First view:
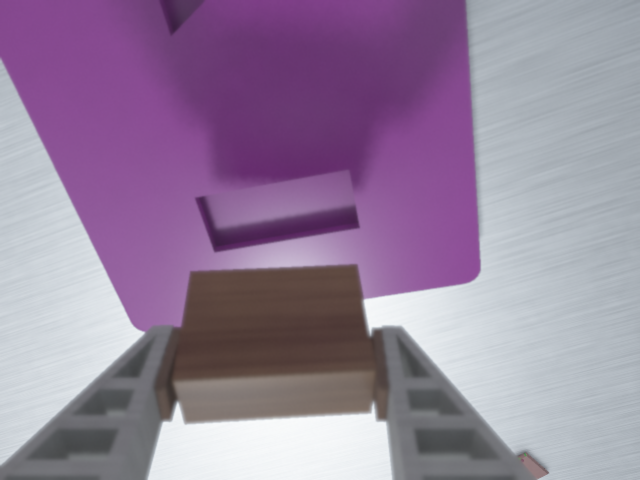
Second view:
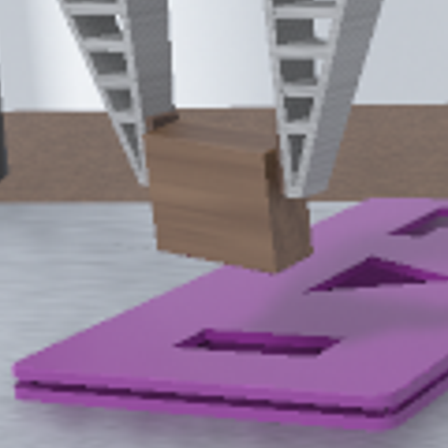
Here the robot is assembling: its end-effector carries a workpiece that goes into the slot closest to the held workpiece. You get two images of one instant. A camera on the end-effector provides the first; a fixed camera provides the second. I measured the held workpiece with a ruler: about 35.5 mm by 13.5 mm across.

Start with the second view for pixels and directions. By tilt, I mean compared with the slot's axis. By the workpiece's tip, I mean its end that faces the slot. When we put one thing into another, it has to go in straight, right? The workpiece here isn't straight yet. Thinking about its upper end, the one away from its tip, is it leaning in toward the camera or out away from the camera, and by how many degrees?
In toward the camera, 8 degrees.
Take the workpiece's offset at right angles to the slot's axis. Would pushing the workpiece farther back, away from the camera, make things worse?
No
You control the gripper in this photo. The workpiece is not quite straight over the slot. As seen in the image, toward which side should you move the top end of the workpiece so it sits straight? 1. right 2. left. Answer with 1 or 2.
1
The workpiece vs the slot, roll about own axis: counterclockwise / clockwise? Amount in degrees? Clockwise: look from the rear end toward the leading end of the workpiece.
Clockwise, 11°
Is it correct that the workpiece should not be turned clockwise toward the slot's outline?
Yes
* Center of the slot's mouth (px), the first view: (278, 213)
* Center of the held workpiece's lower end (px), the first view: (276, 289)
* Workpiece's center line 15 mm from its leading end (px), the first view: (276, 341)
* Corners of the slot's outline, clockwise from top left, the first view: (194, 197), (349, 169), (360, 228), (214, 252)
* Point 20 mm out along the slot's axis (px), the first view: (272, 257)
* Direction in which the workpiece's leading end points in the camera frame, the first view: [-0.07, -0.63, 0.77]
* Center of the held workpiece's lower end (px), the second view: (234, 253)
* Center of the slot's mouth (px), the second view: (258, 342)
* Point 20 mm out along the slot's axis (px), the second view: (251, 260)
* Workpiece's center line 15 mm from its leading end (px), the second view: (227, 191)
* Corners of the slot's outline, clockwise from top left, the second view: (169, 347), (205, 328), (346, 338), (314, 357)
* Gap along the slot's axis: 23.2 mm
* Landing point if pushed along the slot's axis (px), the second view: (242, 349)
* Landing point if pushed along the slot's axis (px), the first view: (282, 234)
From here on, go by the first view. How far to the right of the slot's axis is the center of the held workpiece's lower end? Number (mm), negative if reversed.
1.6
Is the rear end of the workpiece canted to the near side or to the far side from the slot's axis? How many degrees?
Far side, 6°
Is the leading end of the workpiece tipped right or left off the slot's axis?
Left
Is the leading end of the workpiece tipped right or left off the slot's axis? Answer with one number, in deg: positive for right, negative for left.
-5
